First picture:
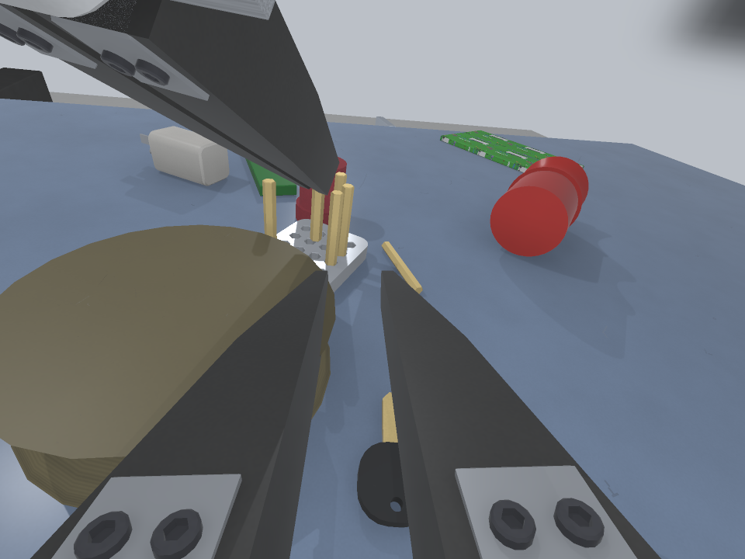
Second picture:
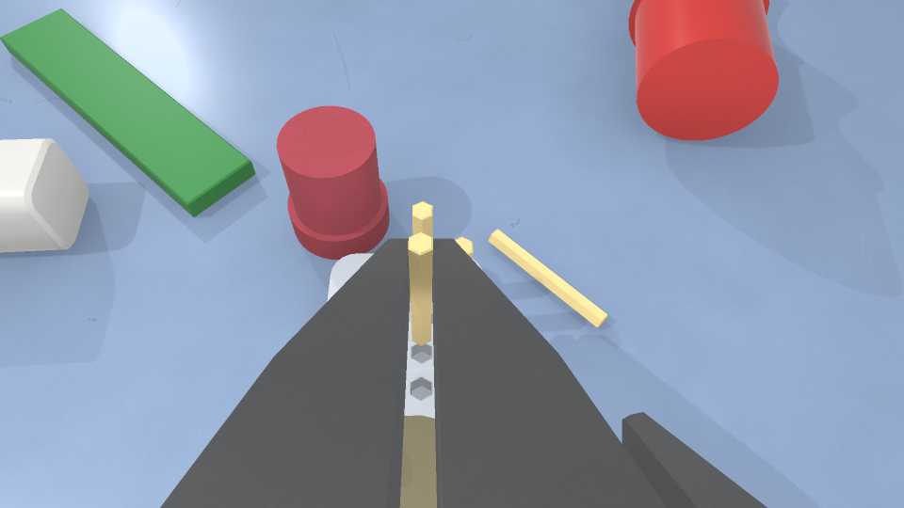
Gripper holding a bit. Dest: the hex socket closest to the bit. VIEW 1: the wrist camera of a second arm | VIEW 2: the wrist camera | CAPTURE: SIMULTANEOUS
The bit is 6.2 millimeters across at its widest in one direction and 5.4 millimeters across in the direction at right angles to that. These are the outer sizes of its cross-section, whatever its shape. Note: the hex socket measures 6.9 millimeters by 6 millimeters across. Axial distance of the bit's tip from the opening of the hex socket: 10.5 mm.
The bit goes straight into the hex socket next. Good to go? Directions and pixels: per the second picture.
Yes. It's lined up and straight, so slide it straight in.
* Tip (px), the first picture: [315, 239]
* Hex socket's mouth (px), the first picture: [314, 255]
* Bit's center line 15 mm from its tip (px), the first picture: [317, 213]
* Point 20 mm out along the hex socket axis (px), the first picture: [316, 223]
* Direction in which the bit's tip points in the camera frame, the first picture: [-0.15, 0.79, 0.59]
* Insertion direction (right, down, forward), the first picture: [-0.15, 0.79, 0.59]
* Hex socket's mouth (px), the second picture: [421, 351]
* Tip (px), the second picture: [421, 336]
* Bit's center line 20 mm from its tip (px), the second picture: [421, 303]
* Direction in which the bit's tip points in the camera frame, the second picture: [-0.04, 0.54, 0.84]
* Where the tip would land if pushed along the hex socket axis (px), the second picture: [421, 351]
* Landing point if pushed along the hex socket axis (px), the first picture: [314, 255]
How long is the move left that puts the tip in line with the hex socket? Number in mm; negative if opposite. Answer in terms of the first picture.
0
